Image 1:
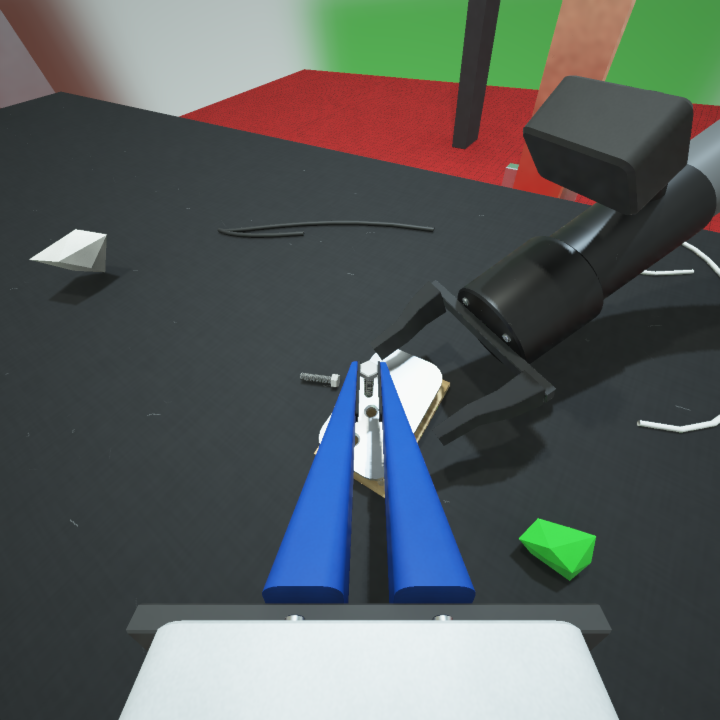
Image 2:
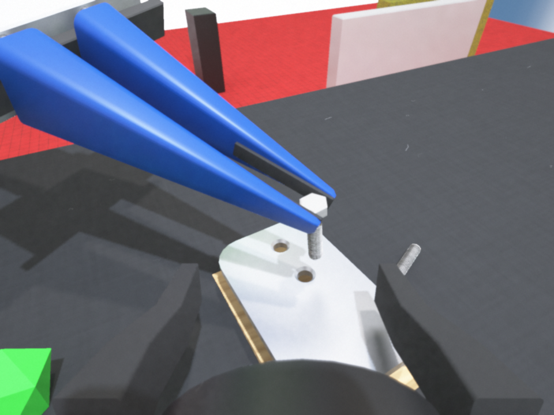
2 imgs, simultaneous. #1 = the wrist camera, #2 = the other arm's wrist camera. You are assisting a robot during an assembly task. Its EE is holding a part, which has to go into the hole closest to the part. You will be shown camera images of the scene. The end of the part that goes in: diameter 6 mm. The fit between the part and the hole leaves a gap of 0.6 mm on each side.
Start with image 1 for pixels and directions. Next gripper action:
Tilt the part's back end 6.4° left, pivoting on its leading end. Shift the part 1.2 mm left and 4.7 mm towards the camera. Then guide it straight in.
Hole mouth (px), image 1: (371, 411)
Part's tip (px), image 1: (368, 394)
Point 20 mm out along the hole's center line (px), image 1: (367, 396)
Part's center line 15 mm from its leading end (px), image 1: (368, 381)
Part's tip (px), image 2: (315, 254)
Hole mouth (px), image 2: (305, 274)
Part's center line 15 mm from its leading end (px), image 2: (314, 230)
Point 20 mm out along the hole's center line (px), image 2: (304, 241)
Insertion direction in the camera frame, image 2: [0.05, 0.79, 0.60]
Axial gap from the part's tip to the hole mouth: 14.5 mm
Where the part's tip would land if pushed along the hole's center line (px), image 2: (314, 278)
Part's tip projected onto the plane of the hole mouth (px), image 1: (371, 404)
